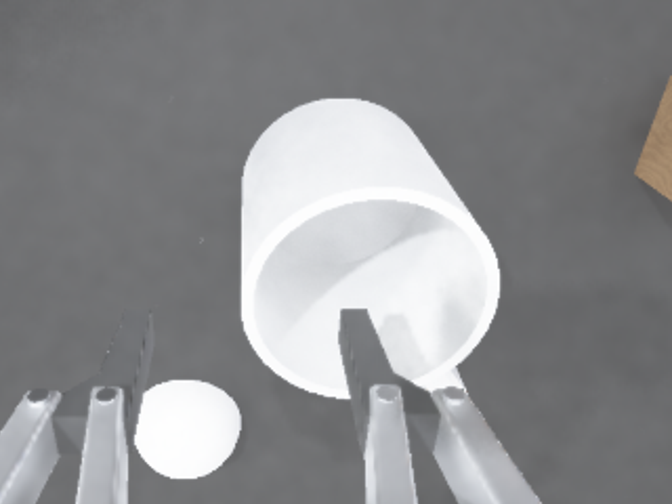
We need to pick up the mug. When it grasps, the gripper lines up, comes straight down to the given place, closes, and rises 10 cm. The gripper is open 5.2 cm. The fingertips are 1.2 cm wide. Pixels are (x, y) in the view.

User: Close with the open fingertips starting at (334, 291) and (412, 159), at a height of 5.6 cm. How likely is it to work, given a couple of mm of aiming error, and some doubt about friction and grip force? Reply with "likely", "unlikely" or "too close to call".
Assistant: too close to call
